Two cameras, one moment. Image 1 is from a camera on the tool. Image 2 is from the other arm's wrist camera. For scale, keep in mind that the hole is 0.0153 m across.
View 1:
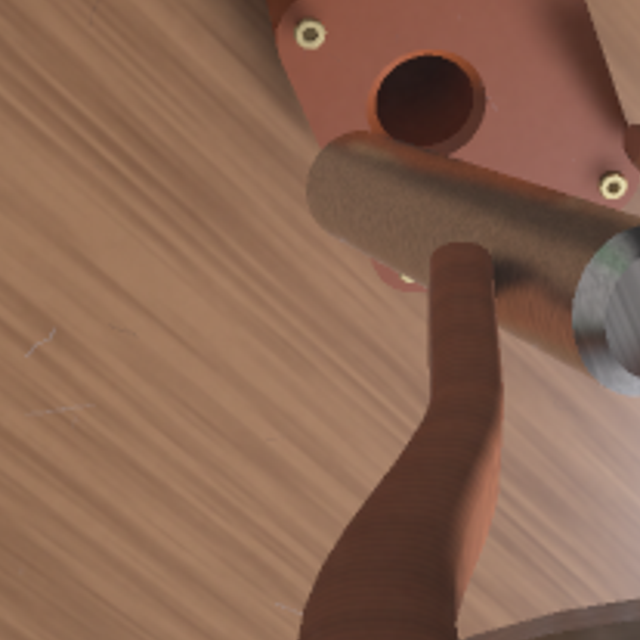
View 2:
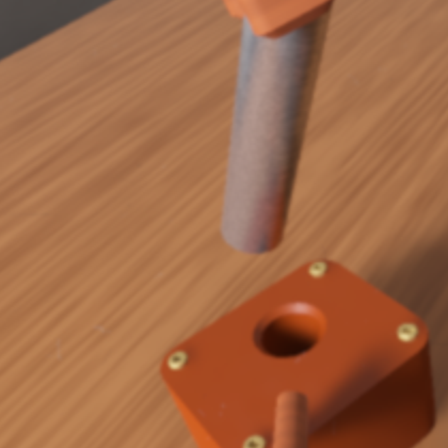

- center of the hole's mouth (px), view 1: (426, 105)
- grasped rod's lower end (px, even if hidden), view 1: (353, 184)
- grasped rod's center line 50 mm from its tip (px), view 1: (528, 259)
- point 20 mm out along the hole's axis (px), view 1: (453, 167)
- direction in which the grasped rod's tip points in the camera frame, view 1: [-0.38, -0.03, 0.92]
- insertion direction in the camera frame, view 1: [-0.16, -0.35, 0.92]
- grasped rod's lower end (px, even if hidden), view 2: (251, 236)
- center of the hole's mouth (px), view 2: (289, 329)
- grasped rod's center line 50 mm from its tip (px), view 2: (281, 48)
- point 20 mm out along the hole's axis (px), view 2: (271, 268)
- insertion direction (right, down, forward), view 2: [0.17, 0.74, 0.65]
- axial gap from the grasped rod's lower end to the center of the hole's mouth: 20 mm
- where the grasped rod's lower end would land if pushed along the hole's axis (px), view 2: (270, 296)
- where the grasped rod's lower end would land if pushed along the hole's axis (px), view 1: (335, 120)
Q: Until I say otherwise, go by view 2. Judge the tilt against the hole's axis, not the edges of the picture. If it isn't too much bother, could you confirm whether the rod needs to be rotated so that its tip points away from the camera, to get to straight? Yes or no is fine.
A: No
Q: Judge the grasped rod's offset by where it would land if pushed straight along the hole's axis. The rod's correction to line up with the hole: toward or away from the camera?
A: Toward
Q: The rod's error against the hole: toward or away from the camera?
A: Away
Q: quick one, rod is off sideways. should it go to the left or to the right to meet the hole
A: to the right
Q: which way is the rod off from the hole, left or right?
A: left
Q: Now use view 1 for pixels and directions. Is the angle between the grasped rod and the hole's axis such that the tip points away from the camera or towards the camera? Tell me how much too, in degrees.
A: away, 13 degrees
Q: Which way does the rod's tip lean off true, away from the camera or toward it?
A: Away
